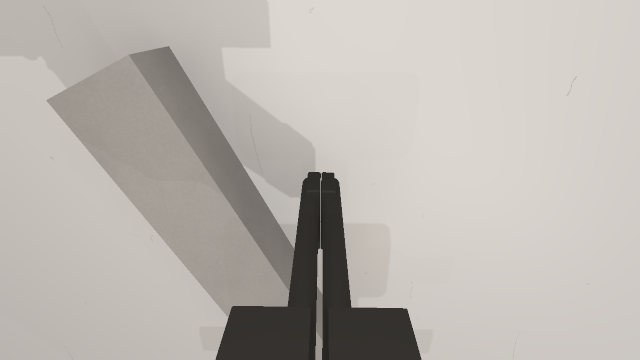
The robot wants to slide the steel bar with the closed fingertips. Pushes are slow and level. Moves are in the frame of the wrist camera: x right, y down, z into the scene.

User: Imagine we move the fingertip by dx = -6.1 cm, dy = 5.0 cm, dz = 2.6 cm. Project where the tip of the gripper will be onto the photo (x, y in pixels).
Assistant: (193, 302)

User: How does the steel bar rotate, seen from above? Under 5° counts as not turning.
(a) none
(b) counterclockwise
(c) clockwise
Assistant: c
